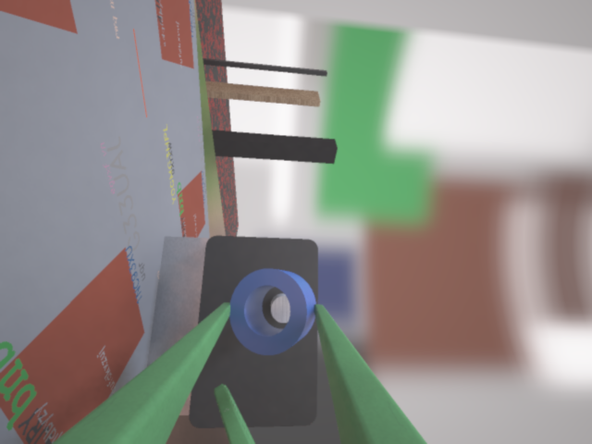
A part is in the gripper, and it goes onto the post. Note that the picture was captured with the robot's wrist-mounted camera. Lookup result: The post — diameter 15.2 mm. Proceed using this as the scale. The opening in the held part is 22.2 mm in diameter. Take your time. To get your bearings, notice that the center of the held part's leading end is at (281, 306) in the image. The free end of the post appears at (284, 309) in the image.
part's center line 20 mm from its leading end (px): (268, 310)
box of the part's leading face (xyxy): [249, 271, 316, 344]
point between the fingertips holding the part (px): (273, 307)
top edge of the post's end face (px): (284, 295)
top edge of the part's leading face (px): (282, 270)
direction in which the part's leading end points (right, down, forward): [0.26, 0.22, 0.94]
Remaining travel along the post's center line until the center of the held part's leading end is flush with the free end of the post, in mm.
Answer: Hard to tell when looking along the axis: about 11 to 29 mm. A side view would settle it.
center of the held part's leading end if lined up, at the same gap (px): (285, 312)
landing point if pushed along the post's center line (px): (280, 304)
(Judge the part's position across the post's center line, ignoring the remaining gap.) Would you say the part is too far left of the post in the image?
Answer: Yes
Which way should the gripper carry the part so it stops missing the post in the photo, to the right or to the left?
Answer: It should carry it to the right.
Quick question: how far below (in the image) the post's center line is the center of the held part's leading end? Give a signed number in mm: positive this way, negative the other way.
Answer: -3
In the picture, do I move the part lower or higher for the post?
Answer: Move it lower in the picture.
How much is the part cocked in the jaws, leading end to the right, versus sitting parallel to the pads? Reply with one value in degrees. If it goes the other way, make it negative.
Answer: 16.7
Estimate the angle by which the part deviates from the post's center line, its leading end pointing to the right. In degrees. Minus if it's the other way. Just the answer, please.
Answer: 20.5
